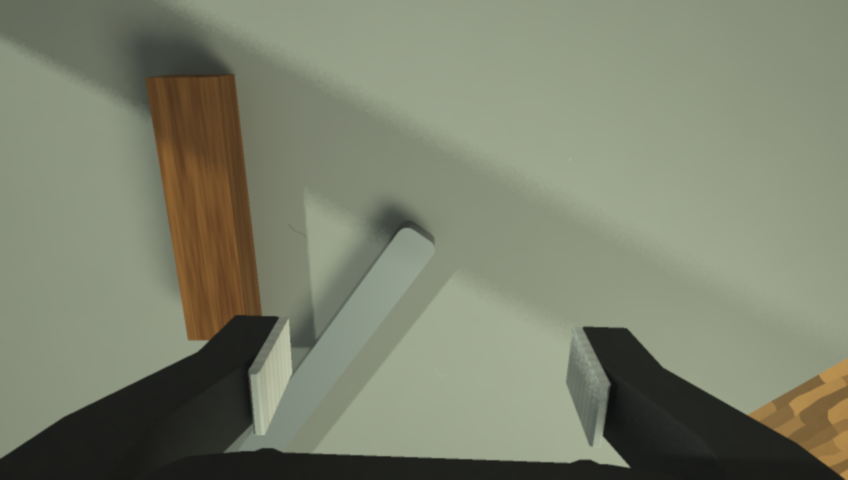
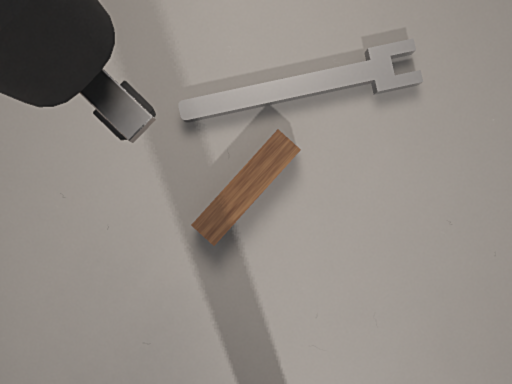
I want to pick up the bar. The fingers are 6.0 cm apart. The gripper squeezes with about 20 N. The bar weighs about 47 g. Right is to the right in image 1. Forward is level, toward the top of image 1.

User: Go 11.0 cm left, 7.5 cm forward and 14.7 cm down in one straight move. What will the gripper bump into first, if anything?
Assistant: Nothing
